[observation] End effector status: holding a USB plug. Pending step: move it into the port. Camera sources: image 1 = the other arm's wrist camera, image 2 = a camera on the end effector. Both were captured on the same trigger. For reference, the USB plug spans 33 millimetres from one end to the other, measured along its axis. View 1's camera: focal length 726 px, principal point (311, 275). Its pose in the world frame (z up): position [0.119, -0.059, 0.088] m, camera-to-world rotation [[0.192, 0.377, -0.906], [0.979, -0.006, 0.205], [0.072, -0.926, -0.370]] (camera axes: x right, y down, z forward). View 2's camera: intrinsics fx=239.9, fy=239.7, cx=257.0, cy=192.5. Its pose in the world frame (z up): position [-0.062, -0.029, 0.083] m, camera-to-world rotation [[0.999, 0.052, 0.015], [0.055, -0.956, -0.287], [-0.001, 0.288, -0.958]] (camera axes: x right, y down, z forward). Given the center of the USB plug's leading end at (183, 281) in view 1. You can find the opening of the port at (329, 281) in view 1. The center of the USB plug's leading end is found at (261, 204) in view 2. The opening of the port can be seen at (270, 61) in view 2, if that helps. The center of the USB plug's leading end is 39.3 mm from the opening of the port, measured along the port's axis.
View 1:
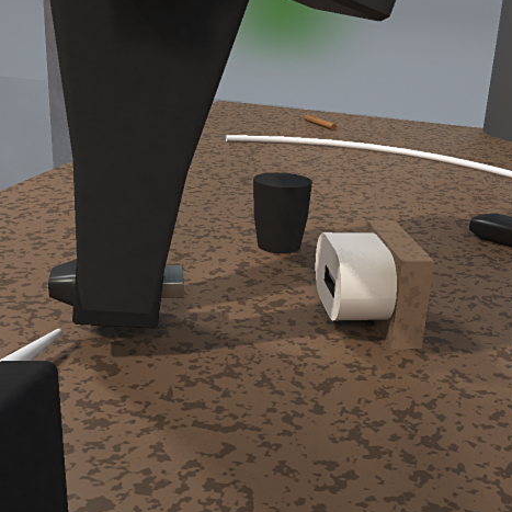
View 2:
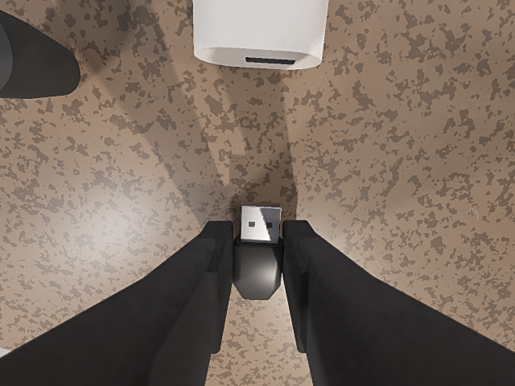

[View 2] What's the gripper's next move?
It's lined up and straight, so slide it straight in.
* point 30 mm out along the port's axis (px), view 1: (219, 282)
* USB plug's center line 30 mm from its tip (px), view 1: (63, 282)
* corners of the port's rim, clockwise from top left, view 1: (325, 263), (335, 281), (333, 299), (324, 281)
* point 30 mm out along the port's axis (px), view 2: (263, 174)
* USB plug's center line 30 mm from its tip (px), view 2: (256, 287)
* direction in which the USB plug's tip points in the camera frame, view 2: [0.05, -0.96, -0.29]
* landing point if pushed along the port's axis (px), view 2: (270, 60)
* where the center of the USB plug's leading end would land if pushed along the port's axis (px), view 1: (329, 280)

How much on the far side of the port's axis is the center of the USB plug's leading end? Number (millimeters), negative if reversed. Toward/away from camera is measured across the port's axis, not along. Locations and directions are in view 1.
0

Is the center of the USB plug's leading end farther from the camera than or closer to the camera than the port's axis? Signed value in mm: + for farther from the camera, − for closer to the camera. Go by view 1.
0
